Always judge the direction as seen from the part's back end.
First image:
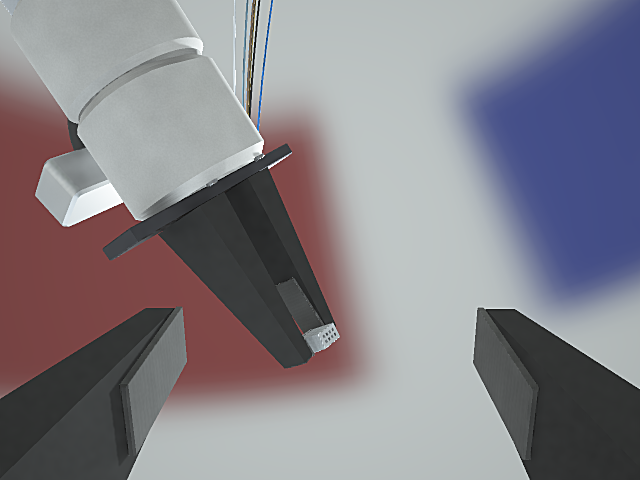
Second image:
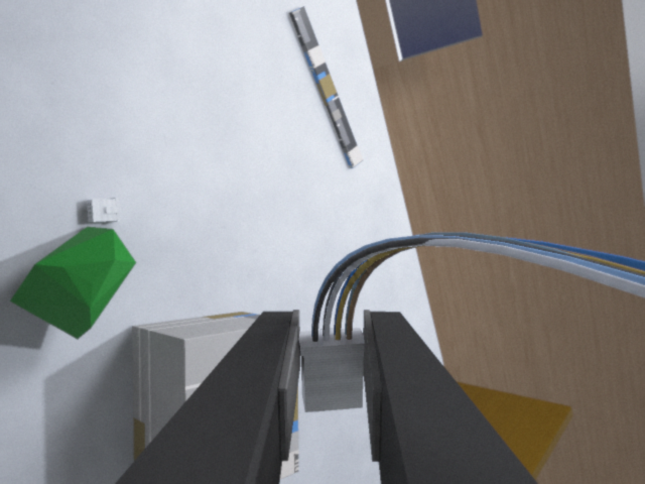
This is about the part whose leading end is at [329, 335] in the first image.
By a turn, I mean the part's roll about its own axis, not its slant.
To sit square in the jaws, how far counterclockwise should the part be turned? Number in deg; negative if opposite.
-9
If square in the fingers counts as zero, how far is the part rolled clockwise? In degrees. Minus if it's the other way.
-9
